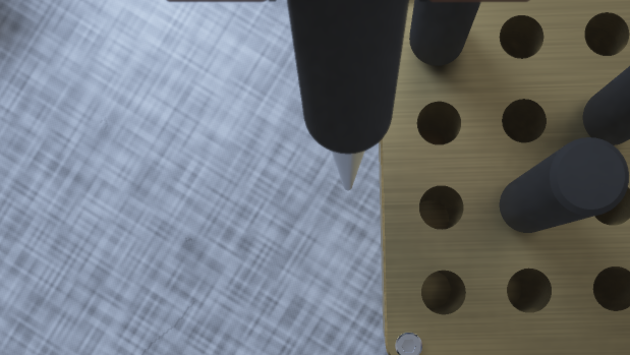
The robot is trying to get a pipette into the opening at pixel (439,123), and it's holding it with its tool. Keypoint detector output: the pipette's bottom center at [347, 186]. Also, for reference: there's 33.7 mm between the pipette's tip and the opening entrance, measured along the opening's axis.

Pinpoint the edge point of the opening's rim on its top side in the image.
[439, 101]
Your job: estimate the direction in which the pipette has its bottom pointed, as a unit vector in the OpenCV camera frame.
[0.00, 0.21, 0.98]
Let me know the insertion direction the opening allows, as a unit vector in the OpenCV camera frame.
[0.03, 0.04, 1.00]
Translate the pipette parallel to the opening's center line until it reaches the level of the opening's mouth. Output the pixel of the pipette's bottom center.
[352, 202]
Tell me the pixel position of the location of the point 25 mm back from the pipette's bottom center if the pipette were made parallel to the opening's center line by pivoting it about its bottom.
[342, 169]
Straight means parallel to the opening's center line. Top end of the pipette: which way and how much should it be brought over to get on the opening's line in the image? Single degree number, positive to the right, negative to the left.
-1.9°
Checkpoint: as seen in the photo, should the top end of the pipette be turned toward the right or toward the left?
left
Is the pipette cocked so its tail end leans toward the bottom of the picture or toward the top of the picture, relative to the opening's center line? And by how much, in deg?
10.1 degrees up
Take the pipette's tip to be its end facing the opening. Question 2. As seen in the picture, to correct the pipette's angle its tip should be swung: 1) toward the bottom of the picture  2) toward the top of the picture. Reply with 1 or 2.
2
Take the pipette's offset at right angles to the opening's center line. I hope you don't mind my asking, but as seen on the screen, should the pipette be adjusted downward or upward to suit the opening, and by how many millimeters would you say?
Upward, 19 mm
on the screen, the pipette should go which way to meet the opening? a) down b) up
b
